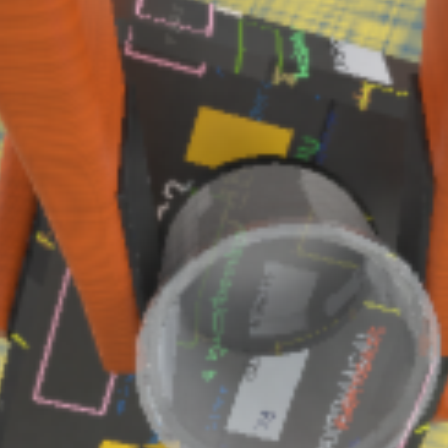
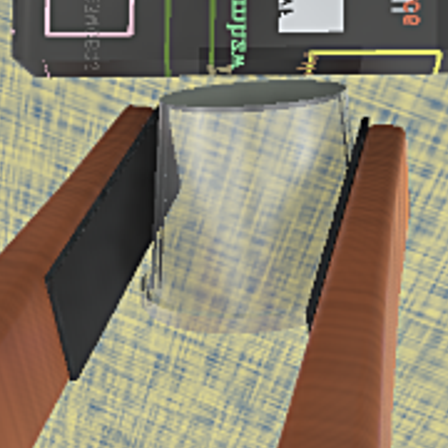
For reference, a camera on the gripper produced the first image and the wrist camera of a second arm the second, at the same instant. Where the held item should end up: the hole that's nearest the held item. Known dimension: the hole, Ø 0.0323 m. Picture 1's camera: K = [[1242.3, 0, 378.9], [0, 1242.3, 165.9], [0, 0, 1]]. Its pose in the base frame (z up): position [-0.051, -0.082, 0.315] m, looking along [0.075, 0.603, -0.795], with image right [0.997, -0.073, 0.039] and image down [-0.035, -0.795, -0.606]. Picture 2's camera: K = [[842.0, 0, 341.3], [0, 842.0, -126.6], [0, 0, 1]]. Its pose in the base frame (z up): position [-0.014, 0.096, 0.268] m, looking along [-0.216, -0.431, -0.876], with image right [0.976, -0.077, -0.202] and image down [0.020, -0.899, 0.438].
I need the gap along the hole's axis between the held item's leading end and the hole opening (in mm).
6.5
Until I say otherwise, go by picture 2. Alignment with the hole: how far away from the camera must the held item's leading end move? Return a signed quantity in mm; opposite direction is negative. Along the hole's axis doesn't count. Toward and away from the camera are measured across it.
2.8
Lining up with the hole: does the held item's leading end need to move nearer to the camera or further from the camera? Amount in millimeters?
2.8 mm further
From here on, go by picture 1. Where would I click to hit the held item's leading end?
(268, 262)
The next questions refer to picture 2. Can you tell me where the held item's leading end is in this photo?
(254, 92)
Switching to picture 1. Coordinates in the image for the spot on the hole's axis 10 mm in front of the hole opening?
(269, 293)
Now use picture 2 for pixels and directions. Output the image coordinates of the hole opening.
(259, 46)
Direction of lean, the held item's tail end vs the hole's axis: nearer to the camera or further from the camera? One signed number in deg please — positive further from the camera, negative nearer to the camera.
-4
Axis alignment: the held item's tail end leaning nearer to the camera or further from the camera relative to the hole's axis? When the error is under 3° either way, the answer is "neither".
Nearer
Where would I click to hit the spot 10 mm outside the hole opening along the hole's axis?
(258, 110)
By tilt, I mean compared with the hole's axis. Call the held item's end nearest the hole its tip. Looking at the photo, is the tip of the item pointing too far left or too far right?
It's pointing too far left.
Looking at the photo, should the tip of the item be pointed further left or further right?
It should be pointed further right.
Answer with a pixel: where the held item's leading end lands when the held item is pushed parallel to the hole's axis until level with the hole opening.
(255, 49)
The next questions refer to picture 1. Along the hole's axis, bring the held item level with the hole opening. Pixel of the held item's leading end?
(267, 241)
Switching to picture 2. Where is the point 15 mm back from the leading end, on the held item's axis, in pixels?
(258, 192)
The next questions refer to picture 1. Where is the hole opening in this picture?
(267, 259)
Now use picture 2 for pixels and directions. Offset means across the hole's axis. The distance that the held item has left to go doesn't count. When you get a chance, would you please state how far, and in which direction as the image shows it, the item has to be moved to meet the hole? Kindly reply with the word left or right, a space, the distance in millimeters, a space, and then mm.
right 0.7 mm
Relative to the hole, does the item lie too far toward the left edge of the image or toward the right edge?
It lies too far toward the left edge.
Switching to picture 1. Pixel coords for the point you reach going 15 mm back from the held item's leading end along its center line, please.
(279, 312)
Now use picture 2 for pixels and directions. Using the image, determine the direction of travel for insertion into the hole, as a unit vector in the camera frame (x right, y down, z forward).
[0.01, -1.00, 0.06]
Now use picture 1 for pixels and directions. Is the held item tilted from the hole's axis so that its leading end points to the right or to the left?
Left
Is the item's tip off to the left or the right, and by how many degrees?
The left, 4°
